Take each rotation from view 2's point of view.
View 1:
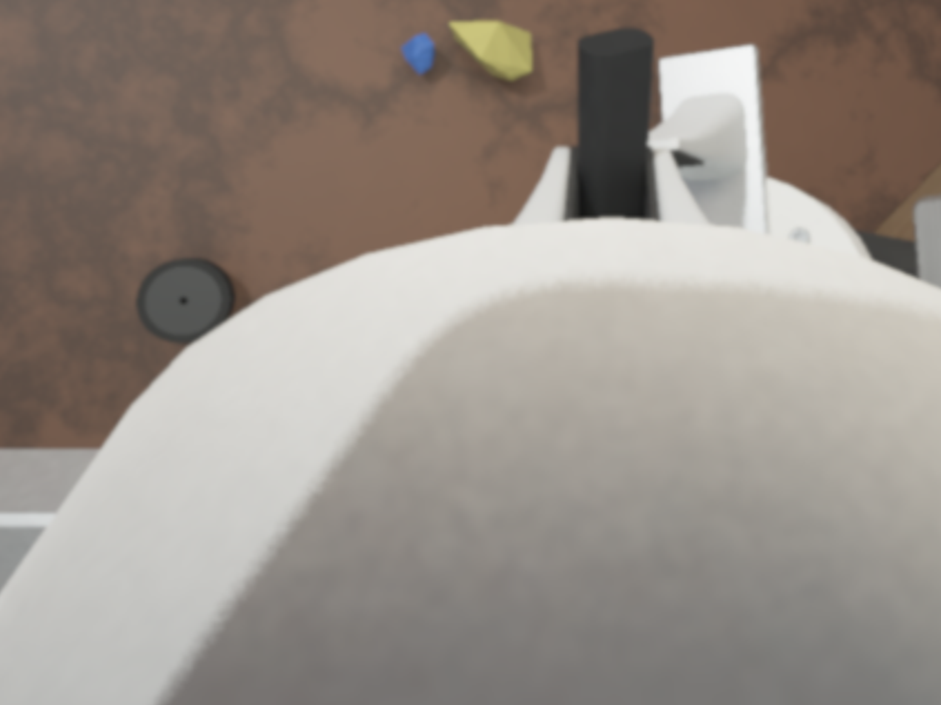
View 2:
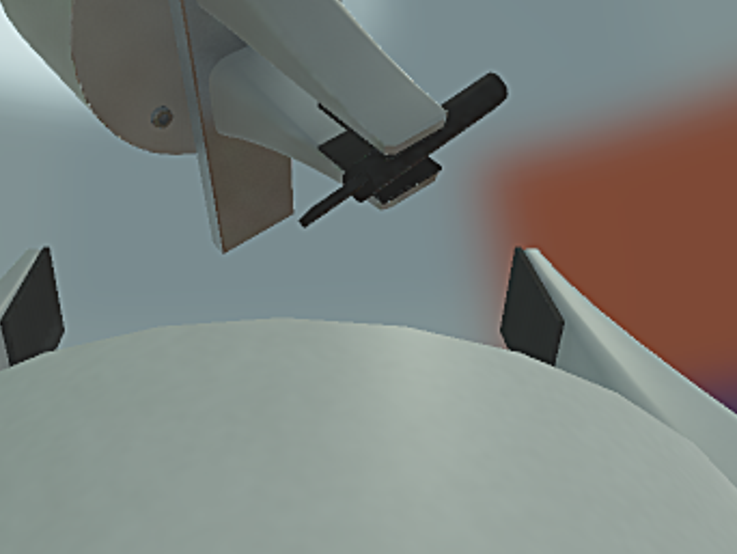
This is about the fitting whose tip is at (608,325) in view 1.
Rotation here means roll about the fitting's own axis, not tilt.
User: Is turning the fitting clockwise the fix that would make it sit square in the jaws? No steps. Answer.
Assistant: No
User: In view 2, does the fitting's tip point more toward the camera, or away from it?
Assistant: Toward
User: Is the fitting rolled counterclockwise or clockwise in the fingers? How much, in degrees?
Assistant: 31.0° clockwise
